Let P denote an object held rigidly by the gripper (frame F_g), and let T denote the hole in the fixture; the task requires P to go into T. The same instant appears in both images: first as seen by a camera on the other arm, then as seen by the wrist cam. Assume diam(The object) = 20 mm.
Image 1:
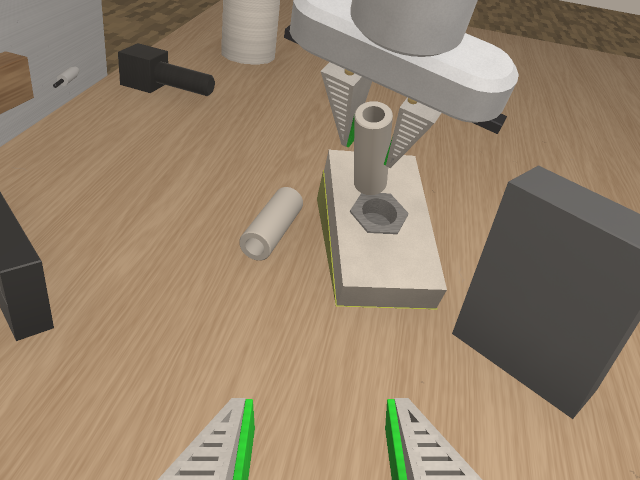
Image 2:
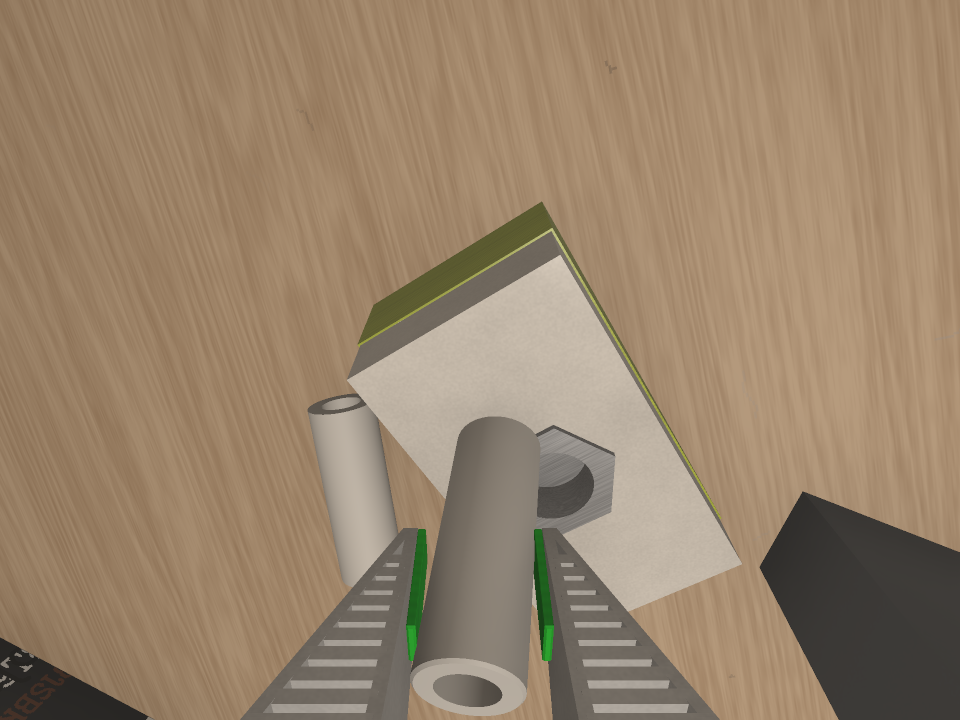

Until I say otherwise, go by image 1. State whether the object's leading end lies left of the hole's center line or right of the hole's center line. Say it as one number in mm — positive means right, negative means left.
-10.8
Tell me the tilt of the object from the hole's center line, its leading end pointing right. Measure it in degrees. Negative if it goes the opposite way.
8.8
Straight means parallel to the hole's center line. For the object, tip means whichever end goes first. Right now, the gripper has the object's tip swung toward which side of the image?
Right
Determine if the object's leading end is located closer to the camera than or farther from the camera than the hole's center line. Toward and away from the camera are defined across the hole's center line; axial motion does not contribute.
farther
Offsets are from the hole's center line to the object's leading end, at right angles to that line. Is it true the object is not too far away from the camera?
No
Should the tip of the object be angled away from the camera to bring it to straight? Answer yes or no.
no
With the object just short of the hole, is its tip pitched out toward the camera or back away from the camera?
Back away from the camera
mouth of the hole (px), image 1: (379, 211)
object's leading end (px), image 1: (370, 181)
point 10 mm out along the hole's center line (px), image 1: (383, 200)
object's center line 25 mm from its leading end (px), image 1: (371, 154)
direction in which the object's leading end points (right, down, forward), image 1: [0.04, 0.54, 0.84]
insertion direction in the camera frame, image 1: [-0.15, 0.62, 0.77]
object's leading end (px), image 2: (498, 446)
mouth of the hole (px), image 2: (553, 486)
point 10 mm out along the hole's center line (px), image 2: (557, 513)
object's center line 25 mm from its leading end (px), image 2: (487, 533)
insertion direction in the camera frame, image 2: [0.00, -0.45, 0.89]
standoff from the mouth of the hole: 3.8 mm
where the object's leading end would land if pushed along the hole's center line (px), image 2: (498, 437)
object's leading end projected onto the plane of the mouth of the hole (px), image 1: (369, 186)
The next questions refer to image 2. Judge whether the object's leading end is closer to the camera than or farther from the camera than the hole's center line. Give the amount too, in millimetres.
16.7 mm closer
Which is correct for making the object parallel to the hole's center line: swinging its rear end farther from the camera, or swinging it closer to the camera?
closer
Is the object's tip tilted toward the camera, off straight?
Yes.
